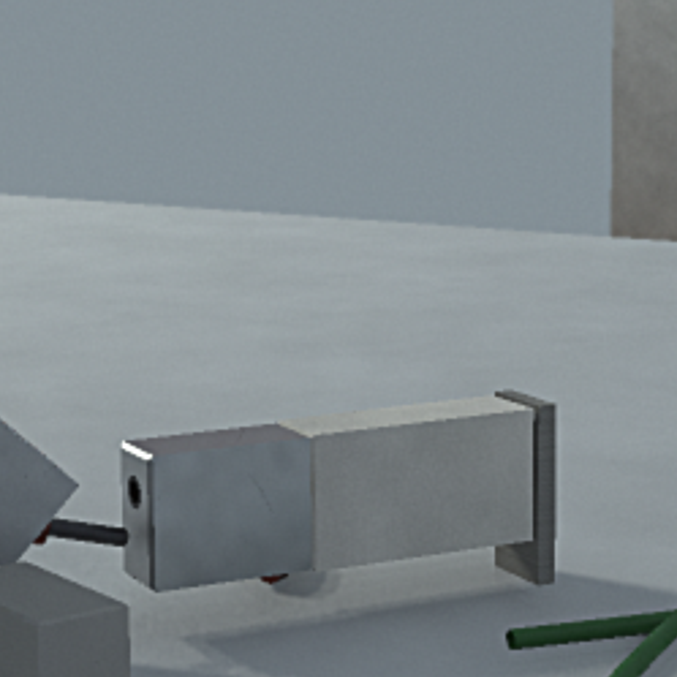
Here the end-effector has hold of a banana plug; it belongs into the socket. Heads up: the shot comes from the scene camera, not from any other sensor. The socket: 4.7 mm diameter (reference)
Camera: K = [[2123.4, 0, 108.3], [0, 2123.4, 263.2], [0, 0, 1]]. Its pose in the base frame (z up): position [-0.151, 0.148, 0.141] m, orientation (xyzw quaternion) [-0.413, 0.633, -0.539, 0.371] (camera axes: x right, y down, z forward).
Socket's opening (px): [134, 492]
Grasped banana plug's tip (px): [126, 538]
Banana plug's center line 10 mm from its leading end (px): [81, 531]
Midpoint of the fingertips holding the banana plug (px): [32, 517]
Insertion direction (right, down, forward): [0.92, -0.08, 0.38]
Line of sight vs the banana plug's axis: 72°
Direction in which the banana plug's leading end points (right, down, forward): [0.95, 0.17, 0.28]
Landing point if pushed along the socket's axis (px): [133, 537]
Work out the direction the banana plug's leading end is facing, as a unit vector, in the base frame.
[-0.13, -0.96, -0.23]
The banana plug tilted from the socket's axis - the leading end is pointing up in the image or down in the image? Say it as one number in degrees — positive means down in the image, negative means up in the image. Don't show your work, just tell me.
+15
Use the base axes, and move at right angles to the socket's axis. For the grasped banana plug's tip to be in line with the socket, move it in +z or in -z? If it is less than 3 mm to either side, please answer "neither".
+z
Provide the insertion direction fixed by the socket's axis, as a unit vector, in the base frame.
[0.00, -1.00, 0.00]
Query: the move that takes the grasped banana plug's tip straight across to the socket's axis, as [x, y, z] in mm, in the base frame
[-1.0, 0.0, 9.9]
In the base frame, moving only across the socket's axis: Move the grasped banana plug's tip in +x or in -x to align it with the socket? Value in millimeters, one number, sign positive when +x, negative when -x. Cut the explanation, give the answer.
-1.0
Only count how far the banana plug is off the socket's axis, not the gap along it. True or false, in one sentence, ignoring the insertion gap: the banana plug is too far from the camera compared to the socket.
True, it is too far from the camera.
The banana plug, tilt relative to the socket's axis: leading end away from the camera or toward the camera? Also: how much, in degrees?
4° toward
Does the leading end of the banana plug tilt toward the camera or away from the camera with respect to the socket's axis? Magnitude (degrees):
4° toward
